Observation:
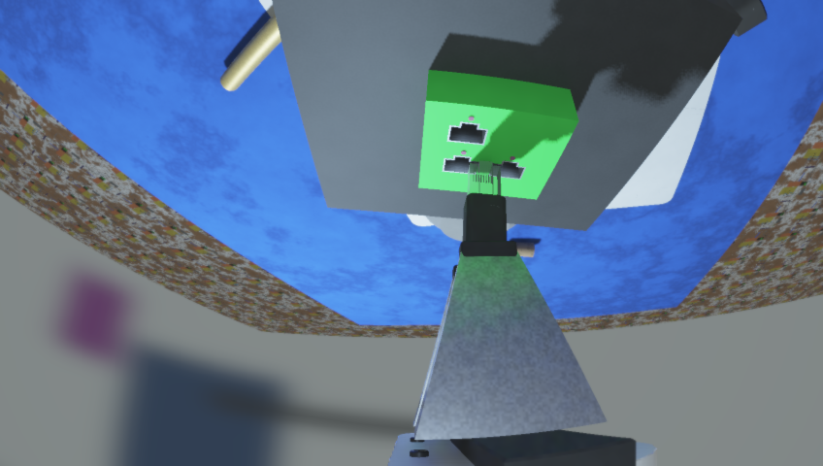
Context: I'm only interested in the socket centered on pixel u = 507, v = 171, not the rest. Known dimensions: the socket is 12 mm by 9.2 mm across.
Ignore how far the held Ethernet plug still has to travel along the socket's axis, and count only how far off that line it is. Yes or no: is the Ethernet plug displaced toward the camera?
Yes
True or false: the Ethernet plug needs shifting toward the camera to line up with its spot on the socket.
False
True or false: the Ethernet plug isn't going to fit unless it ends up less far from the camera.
False
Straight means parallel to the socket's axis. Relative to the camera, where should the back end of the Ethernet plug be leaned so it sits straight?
Toward the camera
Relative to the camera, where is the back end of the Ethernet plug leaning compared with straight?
Away from the camera
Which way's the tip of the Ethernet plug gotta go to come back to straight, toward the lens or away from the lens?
Away
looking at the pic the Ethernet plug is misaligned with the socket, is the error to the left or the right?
to the left
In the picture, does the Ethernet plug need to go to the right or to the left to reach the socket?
It needs to go to the right.
